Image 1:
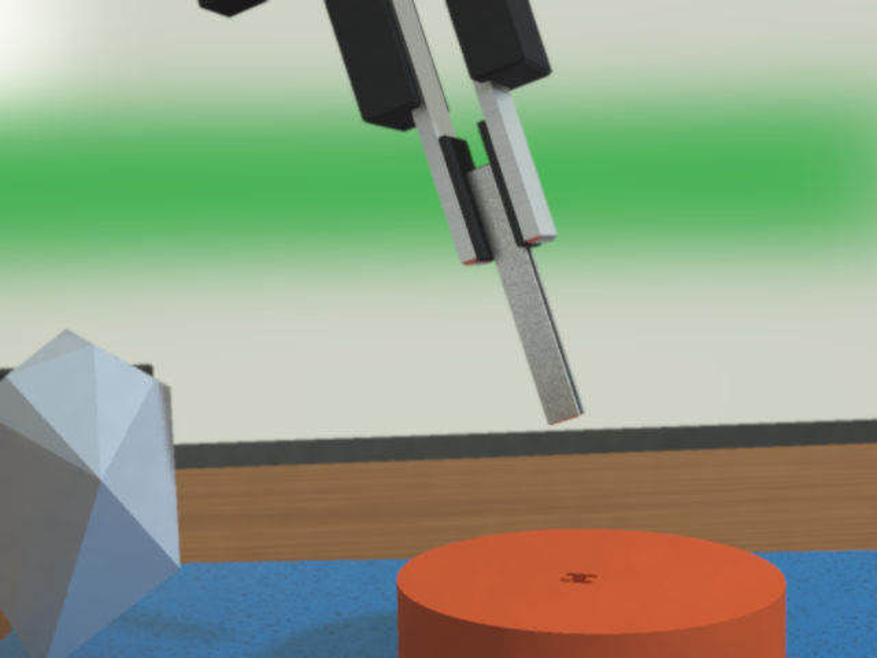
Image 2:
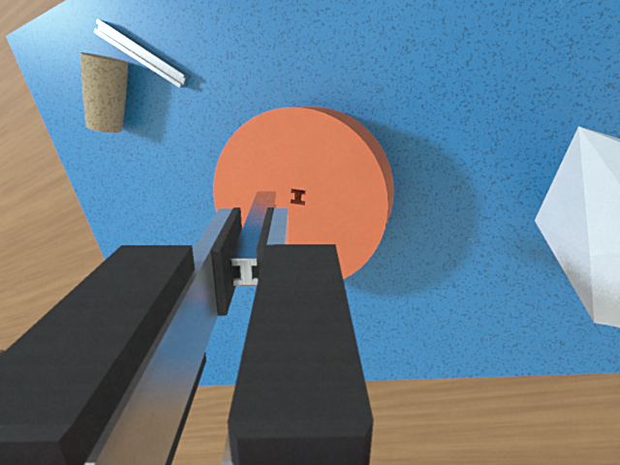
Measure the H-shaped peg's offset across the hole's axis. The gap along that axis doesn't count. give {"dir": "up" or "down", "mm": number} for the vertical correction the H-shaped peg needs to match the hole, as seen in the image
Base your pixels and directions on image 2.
{"dir": "down", "mm": 9}
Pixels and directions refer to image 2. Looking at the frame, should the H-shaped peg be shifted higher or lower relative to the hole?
Lower
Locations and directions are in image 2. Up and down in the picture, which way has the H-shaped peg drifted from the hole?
Up
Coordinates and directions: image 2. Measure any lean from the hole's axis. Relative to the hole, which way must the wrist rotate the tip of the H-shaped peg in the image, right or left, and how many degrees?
Right, 18 degrees
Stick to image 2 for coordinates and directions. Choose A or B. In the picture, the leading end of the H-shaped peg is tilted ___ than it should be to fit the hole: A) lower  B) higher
B
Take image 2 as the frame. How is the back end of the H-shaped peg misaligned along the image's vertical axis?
Tilted down
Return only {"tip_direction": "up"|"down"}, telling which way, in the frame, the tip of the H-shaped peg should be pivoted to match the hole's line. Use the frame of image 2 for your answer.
{"tip_direction": "down"}
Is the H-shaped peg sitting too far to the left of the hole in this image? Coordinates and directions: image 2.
No
